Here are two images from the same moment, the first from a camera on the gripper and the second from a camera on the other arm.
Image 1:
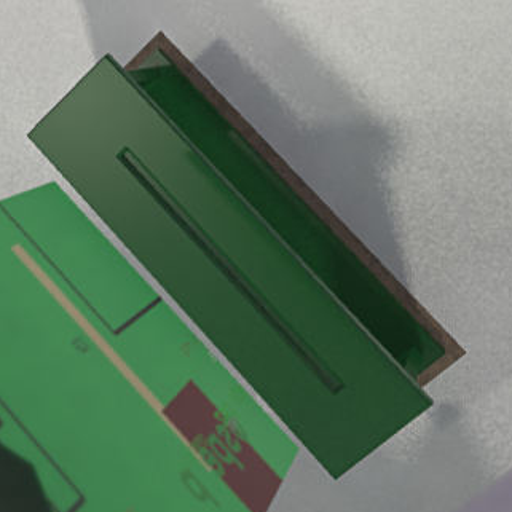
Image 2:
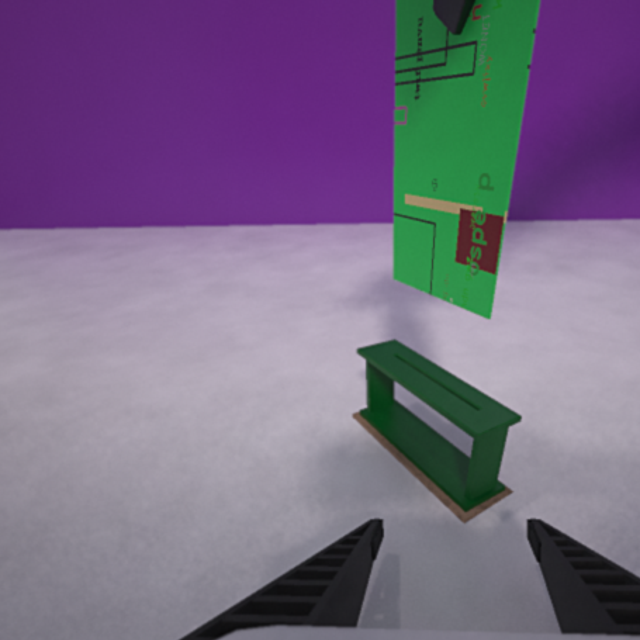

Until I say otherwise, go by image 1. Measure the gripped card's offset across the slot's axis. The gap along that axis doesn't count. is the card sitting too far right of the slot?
no
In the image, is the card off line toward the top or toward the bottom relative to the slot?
Toward the bottom
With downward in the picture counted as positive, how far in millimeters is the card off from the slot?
+0.6 mm
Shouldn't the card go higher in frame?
Yes
